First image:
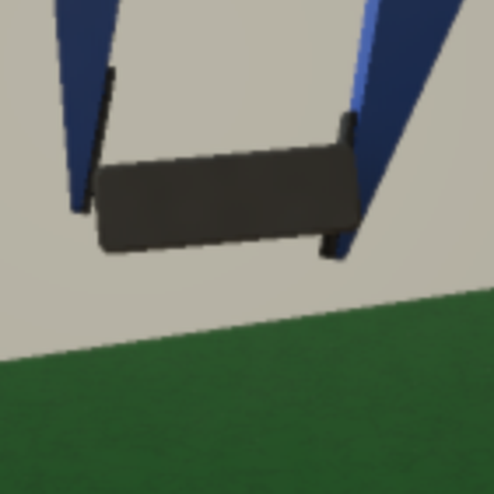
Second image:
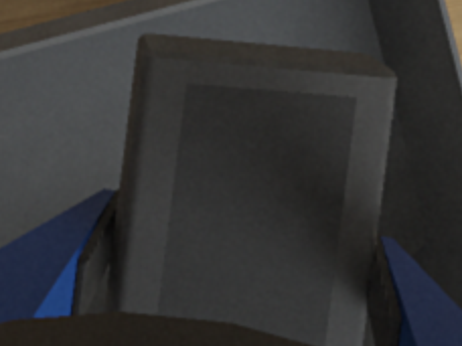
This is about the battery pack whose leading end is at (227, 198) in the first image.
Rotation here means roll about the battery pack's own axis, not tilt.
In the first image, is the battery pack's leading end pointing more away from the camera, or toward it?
Toward

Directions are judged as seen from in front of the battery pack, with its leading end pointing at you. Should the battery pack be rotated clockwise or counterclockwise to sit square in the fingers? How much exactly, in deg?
15° clockwise

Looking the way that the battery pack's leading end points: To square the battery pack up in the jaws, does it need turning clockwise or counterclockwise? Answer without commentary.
Counterclockwise
